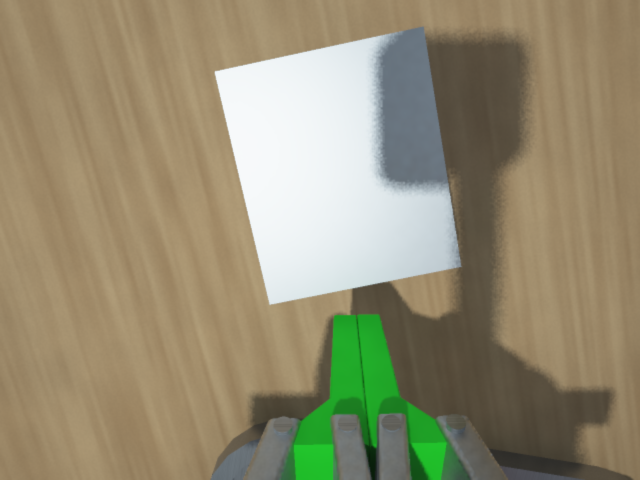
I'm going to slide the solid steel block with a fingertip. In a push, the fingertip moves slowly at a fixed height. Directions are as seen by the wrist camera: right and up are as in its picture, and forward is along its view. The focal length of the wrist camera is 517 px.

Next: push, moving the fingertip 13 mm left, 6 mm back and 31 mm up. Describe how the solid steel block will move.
It slides, and turns clockwise by about 15° (seen from above).

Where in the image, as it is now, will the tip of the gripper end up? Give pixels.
[314, 241]

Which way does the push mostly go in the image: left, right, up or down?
up

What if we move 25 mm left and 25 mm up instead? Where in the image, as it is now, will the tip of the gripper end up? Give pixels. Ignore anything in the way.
[278, 261]

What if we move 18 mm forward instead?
[352, 330]

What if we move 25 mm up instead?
[356, 260]

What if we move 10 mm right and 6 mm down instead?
[386, 358]

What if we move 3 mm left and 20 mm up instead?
[347, 277]

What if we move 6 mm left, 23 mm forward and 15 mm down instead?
[336, 369]

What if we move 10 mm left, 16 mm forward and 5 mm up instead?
[323, 317]
